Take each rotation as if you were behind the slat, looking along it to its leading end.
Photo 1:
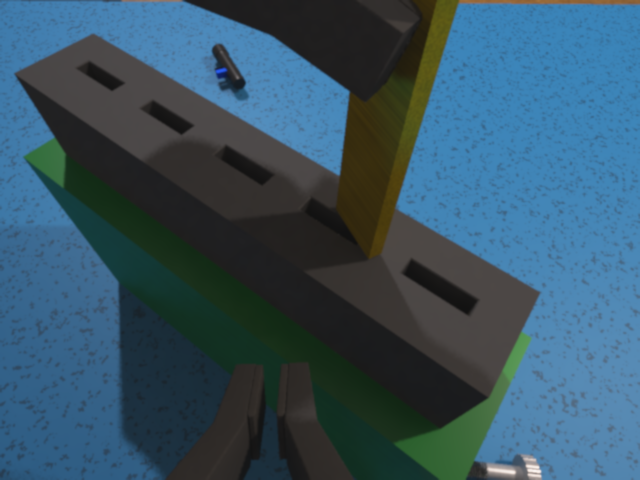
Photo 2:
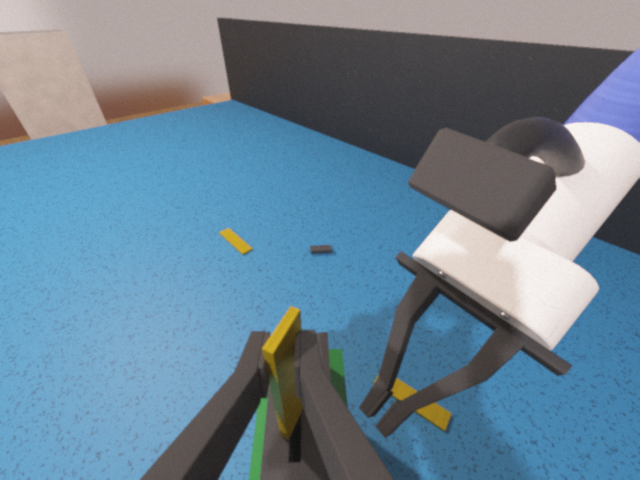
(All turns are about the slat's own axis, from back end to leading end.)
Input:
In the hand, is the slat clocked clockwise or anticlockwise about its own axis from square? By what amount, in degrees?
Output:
Clockwise, 26°

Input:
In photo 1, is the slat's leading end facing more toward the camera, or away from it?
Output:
Away
